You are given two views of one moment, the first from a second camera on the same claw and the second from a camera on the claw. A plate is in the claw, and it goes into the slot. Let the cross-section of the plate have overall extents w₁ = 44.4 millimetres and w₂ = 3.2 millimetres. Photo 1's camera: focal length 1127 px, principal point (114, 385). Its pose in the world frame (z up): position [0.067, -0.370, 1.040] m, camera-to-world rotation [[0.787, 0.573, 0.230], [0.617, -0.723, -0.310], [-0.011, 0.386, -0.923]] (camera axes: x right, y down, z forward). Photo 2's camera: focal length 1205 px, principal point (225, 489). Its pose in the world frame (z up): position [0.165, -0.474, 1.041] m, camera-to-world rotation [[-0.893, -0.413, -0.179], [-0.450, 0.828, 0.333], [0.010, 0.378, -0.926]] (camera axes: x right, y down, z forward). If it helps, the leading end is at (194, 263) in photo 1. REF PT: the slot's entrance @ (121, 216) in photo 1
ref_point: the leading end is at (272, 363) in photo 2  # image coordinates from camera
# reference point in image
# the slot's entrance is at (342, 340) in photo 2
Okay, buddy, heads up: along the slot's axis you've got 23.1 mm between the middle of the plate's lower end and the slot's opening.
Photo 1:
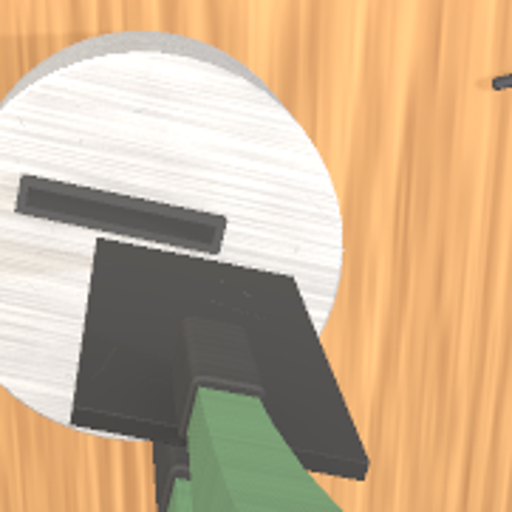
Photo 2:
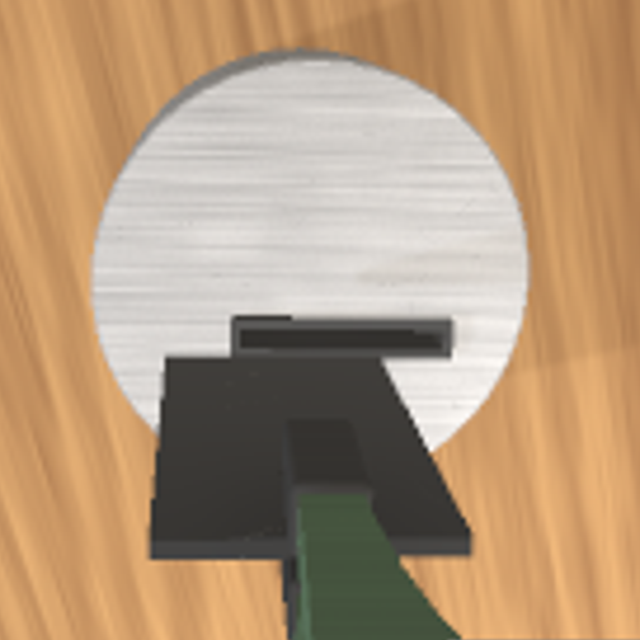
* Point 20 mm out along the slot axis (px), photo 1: (120, 238)
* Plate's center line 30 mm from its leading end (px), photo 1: (200, 307)
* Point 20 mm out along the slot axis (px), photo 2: (351, 365)
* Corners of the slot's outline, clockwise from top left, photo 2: (241, 329), (444, 330), (442, 350), (240, 349)
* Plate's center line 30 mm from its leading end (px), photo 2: (281, 407)
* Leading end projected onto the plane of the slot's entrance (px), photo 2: (267, 334)
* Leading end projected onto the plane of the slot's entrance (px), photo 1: (188, 235)
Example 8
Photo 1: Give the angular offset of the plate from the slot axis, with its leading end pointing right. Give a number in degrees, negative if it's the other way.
0.7
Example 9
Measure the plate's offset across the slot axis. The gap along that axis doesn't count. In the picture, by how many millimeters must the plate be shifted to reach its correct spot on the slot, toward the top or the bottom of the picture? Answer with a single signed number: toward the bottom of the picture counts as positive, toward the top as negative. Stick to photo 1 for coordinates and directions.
-4.7 mm
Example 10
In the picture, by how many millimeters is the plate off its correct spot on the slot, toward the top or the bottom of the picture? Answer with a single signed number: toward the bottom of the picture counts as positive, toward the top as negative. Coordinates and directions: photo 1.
+4.7 mm
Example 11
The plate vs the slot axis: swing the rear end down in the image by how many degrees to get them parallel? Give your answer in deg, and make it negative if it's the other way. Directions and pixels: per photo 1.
-0.2
